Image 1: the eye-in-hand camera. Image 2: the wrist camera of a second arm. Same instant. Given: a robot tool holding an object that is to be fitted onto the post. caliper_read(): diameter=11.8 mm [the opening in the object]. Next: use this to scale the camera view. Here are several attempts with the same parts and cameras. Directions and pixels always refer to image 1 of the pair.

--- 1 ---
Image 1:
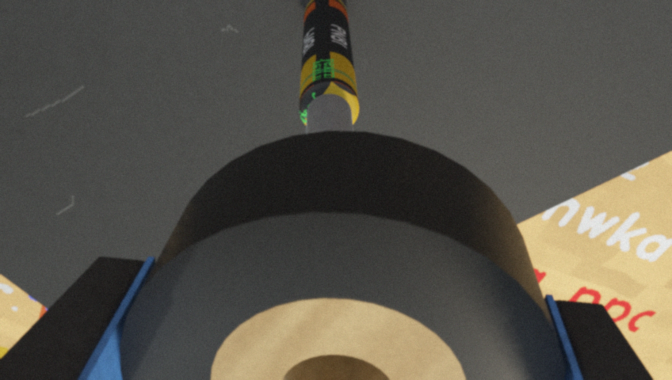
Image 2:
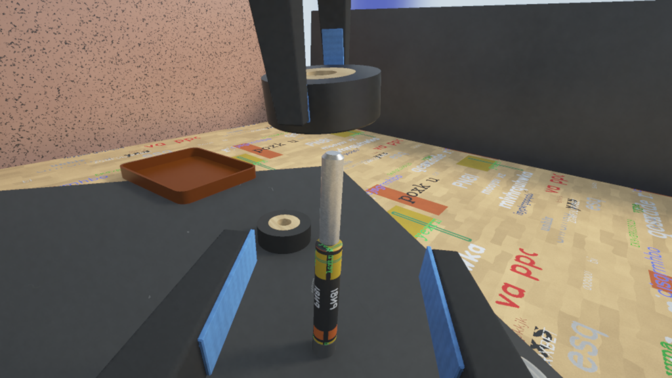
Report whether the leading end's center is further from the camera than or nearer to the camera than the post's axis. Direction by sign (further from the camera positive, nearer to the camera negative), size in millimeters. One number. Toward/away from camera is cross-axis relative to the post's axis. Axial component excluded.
-4.6
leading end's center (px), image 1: [347, 288]
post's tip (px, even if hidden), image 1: [333, 245]
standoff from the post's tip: 13.9 mm

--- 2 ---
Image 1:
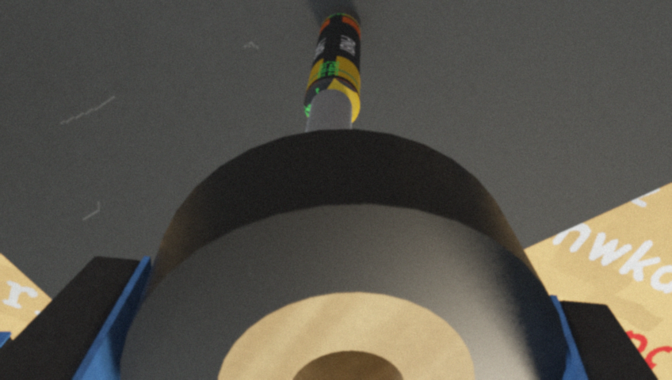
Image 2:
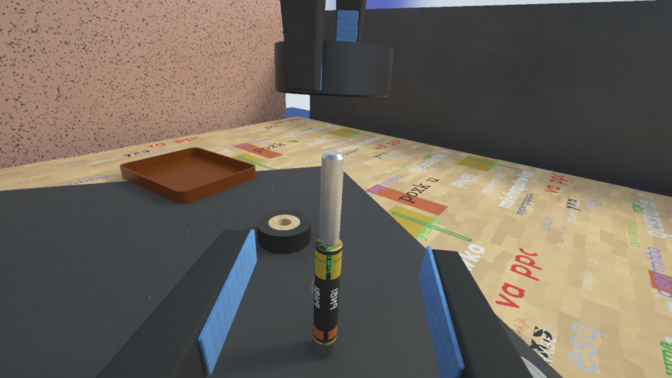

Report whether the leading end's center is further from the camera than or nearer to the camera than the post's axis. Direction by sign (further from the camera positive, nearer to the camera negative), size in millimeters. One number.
-2.6
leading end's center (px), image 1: [338, 289]
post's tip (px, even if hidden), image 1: [319, 208]
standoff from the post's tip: 22.5 mm

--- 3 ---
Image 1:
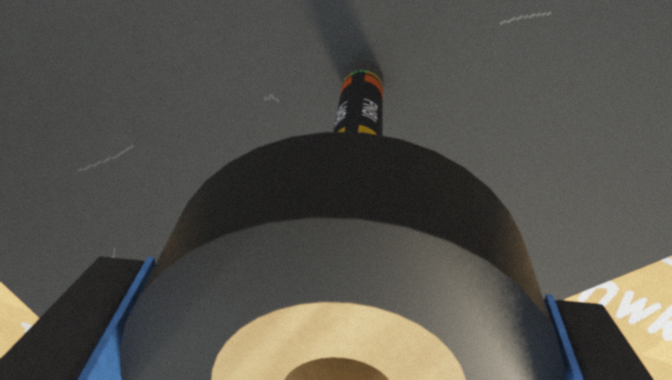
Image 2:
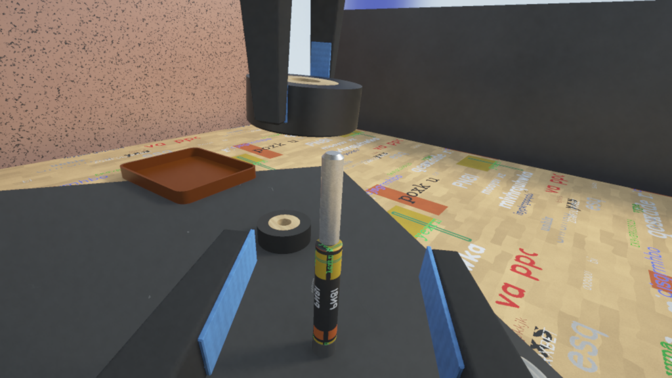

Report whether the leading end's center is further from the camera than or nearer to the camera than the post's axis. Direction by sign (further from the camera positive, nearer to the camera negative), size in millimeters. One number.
-13.6
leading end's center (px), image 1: [346, 287]
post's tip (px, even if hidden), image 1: [339, 314]
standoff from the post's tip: 10.6 mm

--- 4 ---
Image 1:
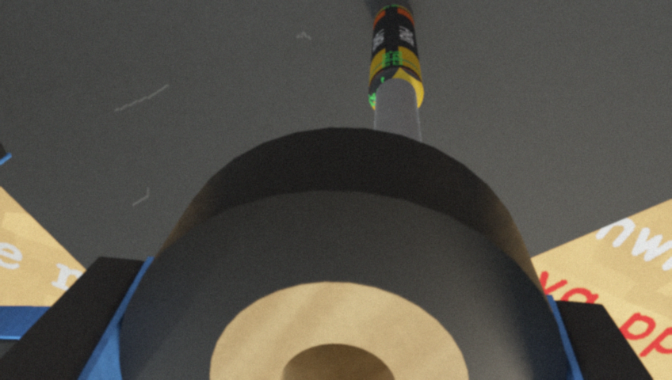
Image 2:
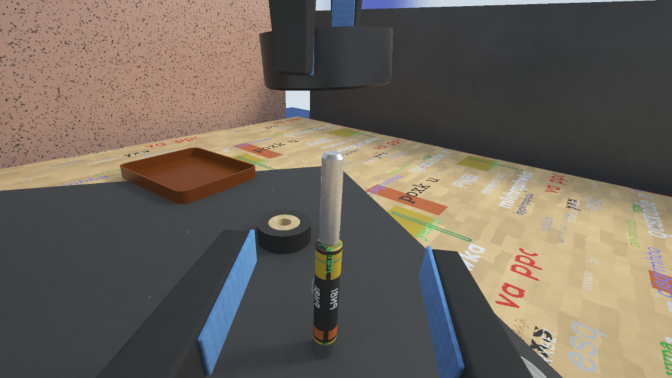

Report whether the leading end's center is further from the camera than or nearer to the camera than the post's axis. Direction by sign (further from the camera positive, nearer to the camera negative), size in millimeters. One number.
-1.4
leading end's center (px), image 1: [347, 292]
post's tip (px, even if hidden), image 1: [398, 192]
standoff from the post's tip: 27.1 mm

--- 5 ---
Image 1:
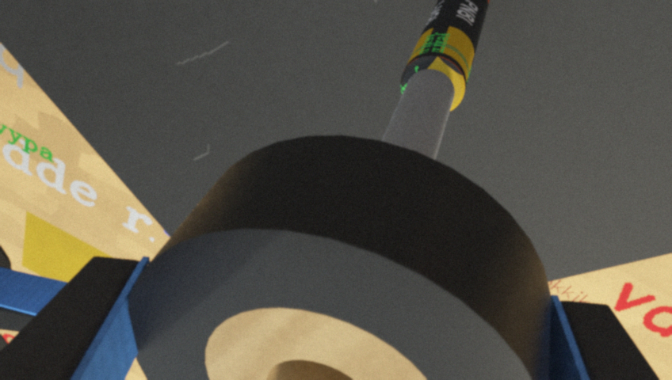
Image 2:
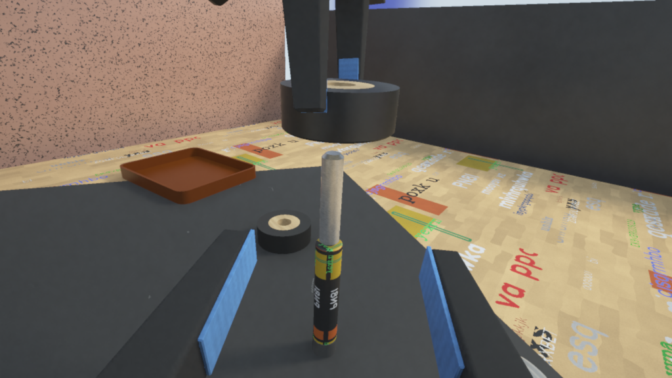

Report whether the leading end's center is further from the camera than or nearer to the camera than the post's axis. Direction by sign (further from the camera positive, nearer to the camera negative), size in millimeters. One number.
1.4
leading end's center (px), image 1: [362, 286]
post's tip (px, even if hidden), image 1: [379, 226]
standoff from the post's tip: 10.2 mm

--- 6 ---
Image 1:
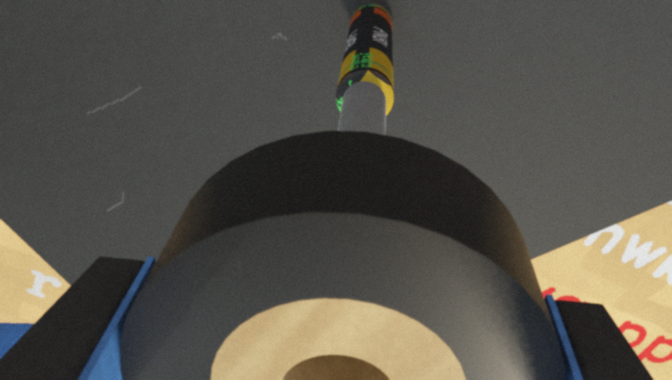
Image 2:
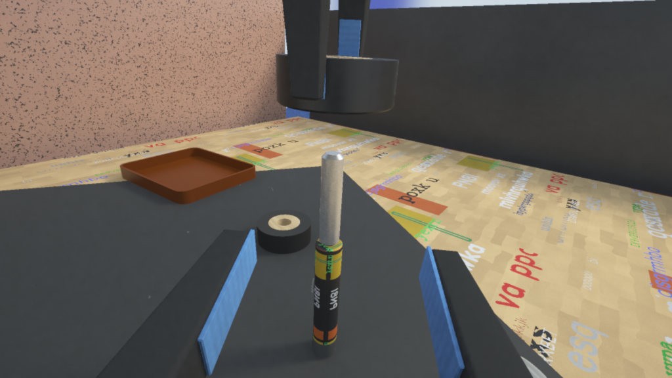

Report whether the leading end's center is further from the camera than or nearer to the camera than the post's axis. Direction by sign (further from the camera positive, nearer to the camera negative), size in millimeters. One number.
0.0
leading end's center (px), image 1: [347, 288]
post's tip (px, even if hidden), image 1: [354, 205]
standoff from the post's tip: 19.5 mm
